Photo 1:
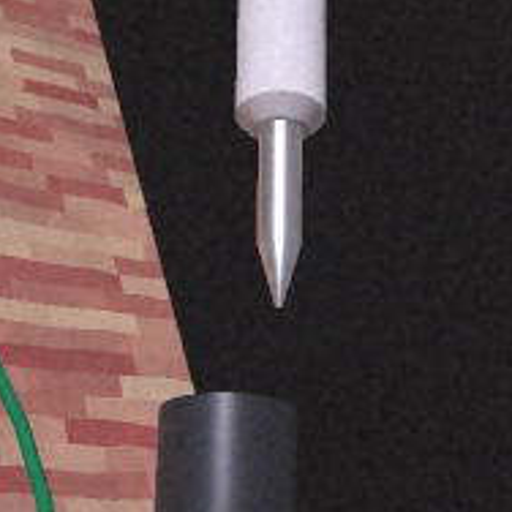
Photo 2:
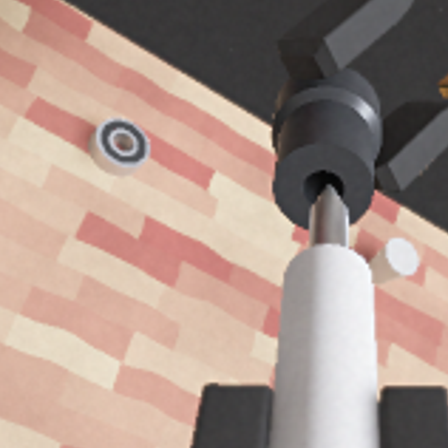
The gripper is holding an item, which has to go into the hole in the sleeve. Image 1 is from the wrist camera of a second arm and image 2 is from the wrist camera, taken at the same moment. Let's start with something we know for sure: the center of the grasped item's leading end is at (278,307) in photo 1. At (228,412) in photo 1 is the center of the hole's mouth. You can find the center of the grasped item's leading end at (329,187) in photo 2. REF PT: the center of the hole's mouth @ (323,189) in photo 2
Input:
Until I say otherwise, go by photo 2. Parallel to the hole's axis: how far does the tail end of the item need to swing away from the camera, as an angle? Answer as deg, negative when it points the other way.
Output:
0.0
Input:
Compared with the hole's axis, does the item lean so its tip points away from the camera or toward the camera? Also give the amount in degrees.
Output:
0.0 degrees
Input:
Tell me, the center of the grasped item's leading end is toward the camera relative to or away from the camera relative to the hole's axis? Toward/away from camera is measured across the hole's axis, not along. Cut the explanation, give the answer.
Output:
Toward
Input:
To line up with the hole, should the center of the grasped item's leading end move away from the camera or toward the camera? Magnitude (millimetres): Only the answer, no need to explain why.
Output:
Away, 6.7 mm
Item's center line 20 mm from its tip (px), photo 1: (280,147)
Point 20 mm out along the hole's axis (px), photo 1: (233,250)
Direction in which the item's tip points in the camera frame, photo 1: [-0.01, 0.97, -0.23]
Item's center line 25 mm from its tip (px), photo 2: (327,286)
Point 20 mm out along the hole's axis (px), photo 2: (319,258)
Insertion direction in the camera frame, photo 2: [-0.03, -0.52, 0.85]
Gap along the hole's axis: 11.4 mm
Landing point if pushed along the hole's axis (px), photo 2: (331,151)
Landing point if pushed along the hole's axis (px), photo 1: (277,403)
